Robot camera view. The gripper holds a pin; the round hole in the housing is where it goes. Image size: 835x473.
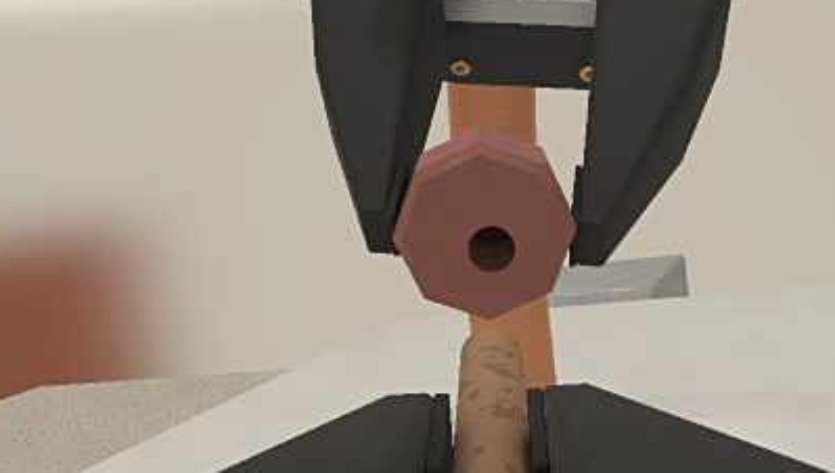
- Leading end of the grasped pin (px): [491, 354]
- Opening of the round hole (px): [491, 249]
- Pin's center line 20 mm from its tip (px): [491, 420]
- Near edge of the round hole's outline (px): [491, 226]
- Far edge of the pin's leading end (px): [491, 382]
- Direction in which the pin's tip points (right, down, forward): [-0.04, -0.30, 0.95]
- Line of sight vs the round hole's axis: 15.3°
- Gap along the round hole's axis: 59.1 mm
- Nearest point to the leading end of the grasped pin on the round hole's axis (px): [491, 369]
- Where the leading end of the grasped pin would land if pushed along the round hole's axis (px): [491, 239]

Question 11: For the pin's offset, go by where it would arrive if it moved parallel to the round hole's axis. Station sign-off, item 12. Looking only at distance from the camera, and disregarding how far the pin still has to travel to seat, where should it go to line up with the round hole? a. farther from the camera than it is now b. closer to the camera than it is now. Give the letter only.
a

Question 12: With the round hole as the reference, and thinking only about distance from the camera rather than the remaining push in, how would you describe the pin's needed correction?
Further from the camera
